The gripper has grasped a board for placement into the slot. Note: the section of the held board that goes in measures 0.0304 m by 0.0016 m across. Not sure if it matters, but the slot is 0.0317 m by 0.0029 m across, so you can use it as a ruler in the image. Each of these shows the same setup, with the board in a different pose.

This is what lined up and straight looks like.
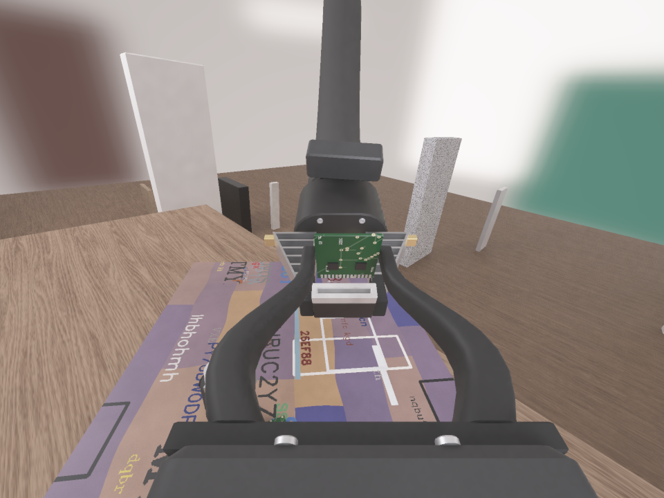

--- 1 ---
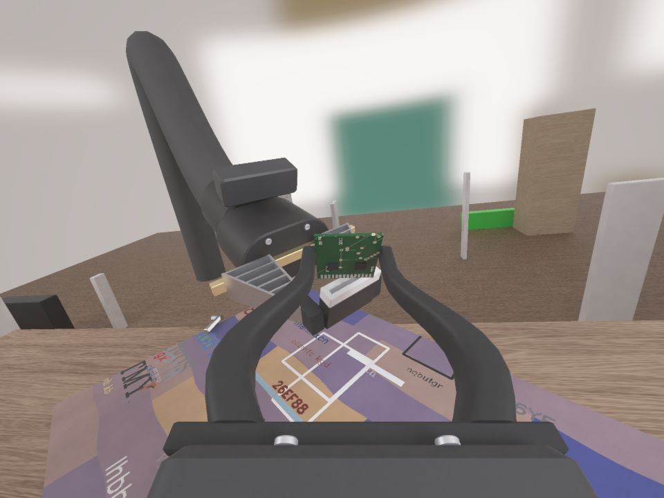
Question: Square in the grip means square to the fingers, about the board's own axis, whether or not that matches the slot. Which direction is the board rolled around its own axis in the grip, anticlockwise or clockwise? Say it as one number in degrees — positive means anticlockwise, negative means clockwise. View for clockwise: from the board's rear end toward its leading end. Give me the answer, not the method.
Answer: 1
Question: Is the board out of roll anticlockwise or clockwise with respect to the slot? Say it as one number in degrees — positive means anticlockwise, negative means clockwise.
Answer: -36
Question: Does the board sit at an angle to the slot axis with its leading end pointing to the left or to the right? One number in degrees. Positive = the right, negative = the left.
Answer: 3
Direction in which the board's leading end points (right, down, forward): [0.00, 0.60, 0.80]
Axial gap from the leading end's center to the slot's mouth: 6 mm

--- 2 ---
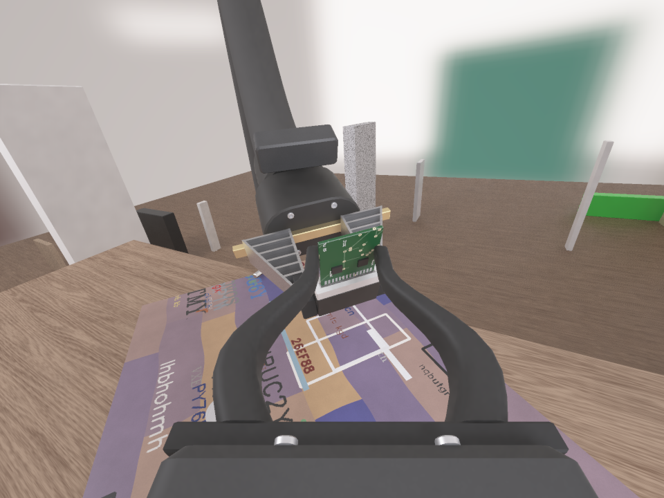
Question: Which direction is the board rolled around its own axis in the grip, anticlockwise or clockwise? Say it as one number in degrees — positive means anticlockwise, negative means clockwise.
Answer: 19
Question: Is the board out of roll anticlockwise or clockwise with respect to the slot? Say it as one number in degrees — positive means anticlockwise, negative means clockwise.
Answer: 0
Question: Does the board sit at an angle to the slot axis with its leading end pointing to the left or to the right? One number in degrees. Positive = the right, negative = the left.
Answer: 0
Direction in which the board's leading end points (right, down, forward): [0.00, 0.60, 0.80]
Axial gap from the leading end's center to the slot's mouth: 0 mm
